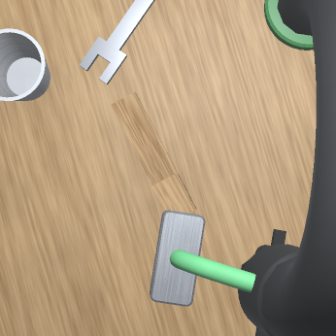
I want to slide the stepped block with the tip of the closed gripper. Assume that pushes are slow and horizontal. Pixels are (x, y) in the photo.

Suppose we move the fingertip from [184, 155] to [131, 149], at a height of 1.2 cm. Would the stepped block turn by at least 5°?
Yes
